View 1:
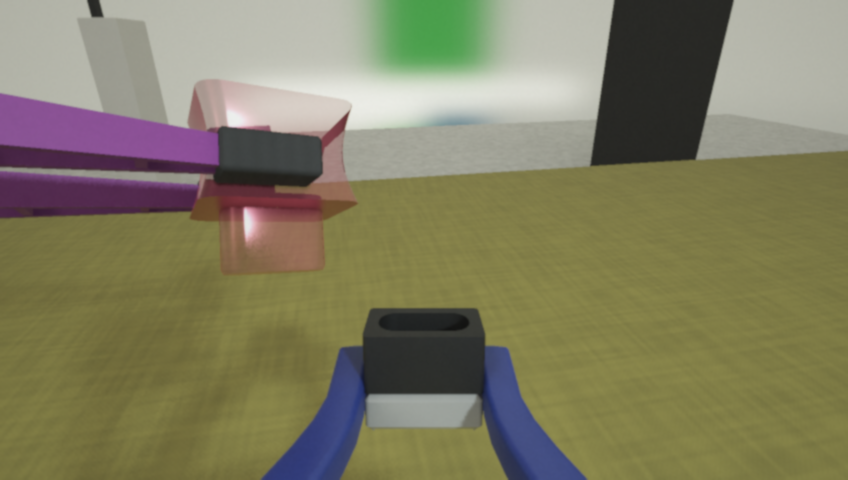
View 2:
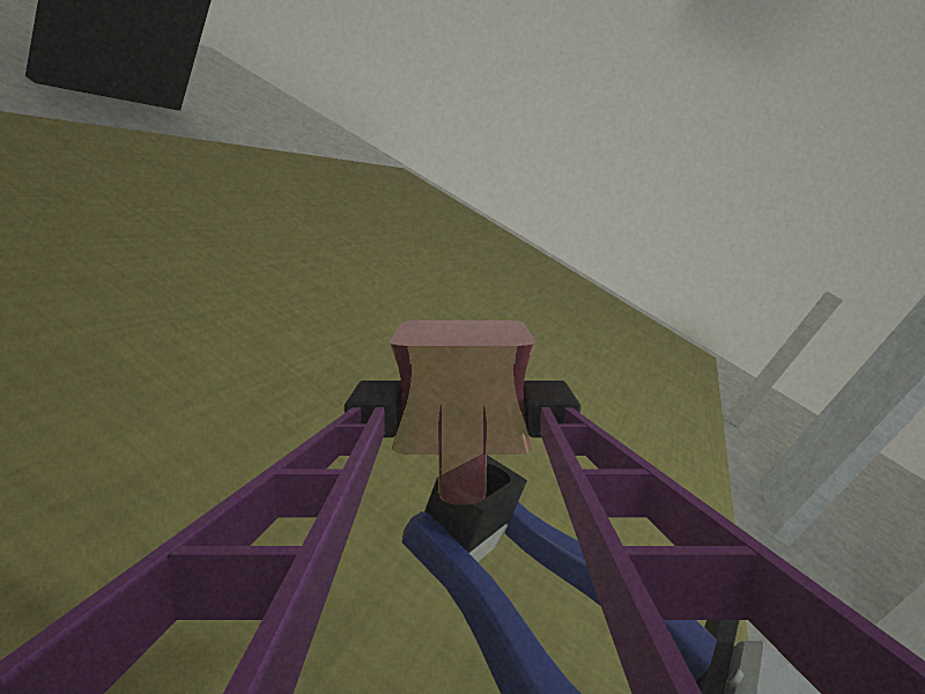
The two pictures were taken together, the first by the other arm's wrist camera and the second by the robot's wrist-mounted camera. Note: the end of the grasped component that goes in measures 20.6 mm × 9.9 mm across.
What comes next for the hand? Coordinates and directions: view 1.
Tilt the grasped component's tail end 20° toward the viewer, pivoting on its tip. Turn it 32° clockwise, as seen from its tail end. Move the grasped component 31.6 mm to the right and 1.6 mm away from the viewer. Then guide it straight in.
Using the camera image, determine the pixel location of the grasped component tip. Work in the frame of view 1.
(275,272)
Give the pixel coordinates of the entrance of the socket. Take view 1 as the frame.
(423,321)
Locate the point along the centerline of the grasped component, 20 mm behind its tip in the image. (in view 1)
(271,178)
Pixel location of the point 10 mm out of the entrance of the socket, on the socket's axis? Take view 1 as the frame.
(423,280)
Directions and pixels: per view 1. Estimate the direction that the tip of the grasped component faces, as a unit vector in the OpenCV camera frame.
[0.07, 0.99, -0.10]
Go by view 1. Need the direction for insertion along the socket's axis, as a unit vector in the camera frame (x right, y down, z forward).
[0.00, 0.97, 0.24]
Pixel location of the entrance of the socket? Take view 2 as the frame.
(483,479)
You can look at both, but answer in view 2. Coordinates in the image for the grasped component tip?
(462,484)
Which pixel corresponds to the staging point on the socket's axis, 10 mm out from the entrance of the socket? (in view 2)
(496,449)
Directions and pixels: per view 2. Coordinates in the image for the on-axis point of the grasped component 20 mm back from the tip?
(462,395)
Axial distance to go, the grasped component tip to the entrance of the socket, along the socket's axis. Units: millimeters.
14.1 mm
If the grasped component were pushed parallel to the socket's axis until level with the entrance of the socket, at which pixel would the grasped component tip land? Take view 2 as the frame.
(442,535)
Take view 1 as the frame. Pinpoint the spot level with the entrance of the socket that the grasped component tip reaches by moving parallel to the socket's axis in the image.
(280,334)
